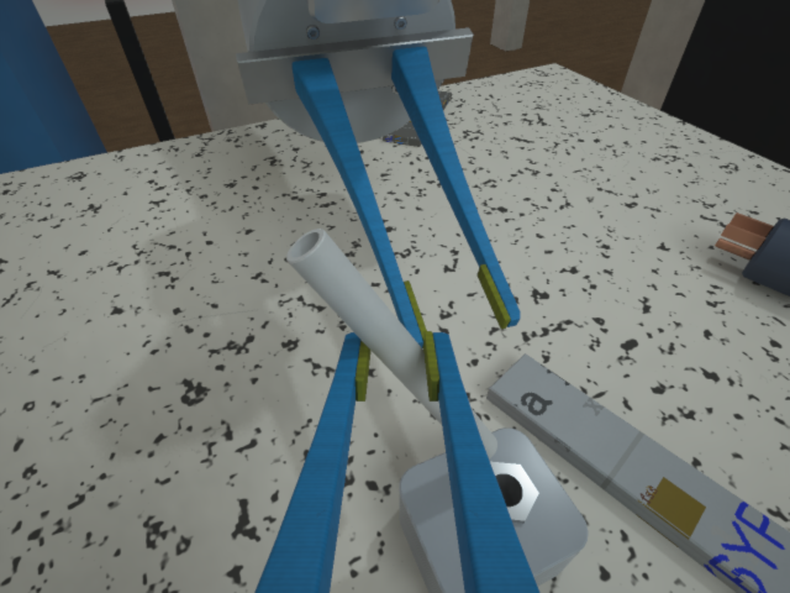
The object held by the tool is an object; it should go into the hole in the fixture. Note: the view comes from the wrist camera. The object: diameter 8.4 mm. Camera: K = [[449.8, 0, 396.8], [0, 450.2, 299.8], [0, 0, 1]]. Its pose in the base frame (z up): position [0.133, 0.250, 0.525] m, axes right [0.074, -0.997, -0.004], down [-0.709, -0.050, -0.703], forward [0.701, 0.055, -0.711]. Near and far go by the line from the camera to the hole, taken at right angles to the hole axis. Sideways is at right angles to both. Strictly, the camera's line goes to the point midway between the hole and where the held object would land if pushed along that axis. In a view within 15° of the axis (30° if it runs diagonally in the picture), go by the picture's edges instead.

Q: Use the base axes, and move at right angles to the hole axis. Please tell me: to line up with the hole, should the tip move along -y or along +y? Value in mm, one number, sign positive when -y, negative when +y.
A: 7.1
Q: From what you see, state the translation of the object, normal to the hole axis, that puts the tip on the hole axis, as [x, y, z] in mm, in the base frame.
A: [-7.7, -7.1, 0.0]
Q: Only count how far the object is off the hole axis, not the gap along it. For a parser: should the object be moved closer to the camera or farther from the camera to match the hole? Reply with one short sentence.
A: It should be moved closer to the camera.
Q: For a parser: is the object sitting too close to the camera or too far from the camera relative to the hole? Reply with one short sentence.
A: It is too far from the camera.
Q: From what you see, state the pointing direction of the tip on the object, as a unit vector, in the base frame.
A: [-0.01, -0.51, -0.86]
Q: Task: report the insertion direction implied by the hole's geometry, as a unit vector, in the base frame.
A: [0.00, 0.00, -1.00]
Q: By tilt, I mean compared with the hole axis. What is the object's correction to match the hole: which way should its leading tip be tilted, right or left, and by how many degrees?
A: Left, 28 degrees
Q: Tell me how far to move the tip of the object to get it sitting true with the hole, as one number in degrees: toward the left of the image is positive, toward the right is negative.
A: 28°
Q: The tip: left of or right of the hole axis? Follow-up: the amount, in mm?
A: Left, 9.4 mm
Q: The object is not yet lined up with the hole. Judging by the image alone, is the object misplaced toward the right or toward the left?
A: Toward the left
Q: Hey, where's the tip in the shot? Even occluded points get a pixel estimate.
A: (482, 446)
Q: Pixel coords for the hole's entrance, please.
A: (506, 489)
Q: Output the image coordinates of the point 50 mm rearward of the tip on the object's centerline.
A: (388, 339)
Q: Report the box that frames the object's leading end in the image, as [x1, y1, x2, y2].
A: [468, 432, 497, 461]
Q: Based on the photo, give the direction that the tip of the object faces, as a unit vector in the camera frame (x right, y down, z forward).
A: [0.51, 0.64, 0.58]
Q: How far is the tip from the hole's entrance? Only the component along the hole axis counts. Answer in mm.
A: 9.0 mm
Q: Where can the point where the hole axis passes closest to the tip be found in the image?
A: (511, 475)
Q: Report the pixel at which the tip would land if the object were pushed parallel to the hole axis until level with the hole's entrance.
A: (478, 461)
